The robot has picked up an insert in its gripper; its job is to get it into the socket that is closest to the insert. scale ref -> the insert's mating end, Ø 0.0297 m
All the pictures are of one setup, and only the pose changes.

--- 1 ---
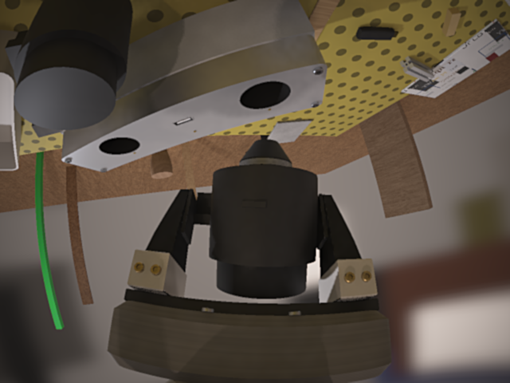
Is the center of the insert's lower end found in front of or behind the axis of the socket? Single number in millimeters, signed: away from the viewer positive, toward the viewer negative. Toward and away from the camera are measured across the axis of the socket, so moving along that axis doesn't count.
4.9

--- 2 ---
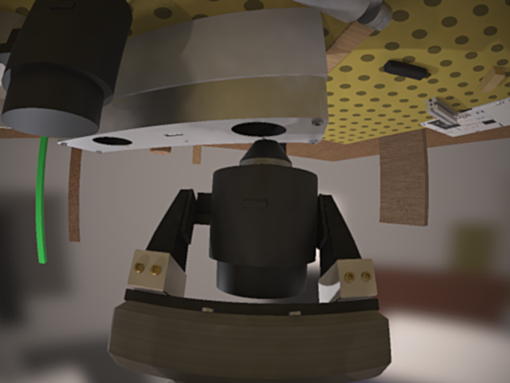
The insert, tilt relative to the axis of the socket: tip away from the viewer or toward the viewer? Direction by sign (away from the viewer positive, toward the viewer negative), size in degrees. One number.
6
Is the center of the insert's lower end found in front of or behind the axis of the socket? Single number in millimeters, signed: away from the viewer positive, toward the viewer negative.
4.8

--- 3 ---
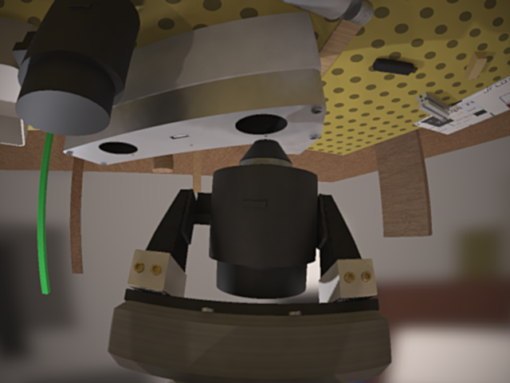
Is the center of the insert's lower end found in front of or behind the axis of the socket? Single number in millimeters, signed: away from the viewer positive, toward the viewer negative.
0.0

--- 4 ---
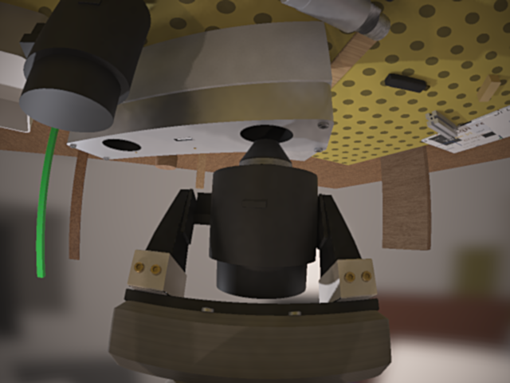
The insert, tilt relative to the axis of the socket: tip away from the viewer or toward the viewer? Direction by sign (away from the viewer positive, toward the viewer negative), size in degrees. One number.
0
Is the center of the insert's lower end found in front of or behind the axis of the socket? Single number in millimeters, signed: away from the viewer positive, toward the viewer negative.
0.0

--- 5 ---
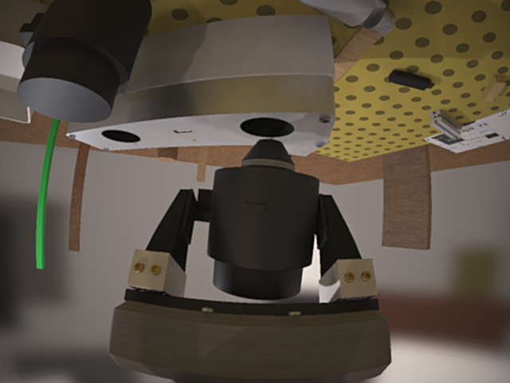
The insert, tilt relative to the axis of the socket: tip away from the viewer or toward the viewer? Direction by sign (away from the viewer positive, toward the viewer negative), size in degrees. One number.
-2
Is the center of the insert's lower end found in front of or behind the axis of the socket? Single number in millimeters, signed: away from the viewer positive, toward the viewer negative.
1.5

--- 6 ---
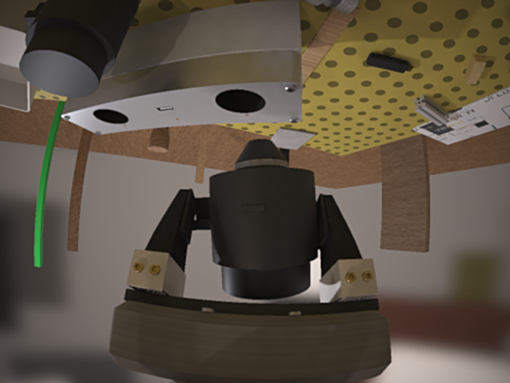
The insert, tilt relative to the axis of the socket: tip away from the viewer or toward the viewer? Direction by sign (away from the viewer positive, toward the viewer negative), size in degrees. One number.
-2
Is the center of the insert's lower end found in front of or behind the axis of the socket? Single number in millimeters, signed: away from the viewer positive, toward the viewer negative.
-2.4

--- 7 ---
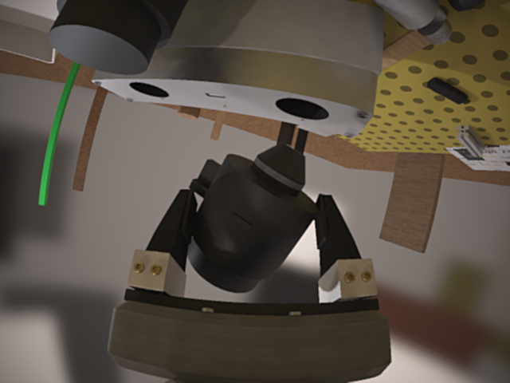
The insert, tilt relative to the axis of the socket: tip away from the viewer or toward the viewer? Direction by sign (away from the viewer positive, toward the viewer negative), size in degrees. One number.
-12
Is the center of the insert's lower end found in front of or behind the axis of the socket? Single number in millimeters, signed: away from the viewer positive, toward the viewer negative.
-5.0

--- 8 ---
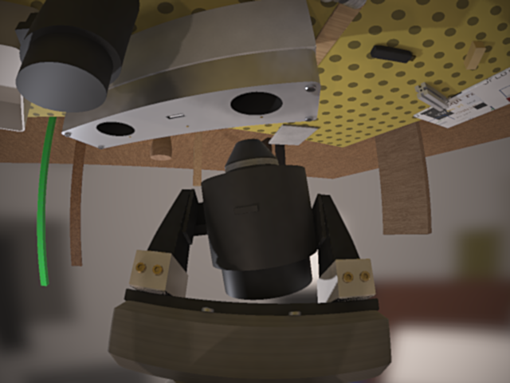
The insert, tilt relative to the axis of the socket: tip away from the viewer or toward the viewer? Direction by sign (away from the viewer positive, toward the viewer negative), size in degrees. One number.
-2
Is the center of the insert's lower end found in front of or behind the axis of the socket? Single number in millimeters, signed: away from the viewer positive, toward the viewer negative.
1.3
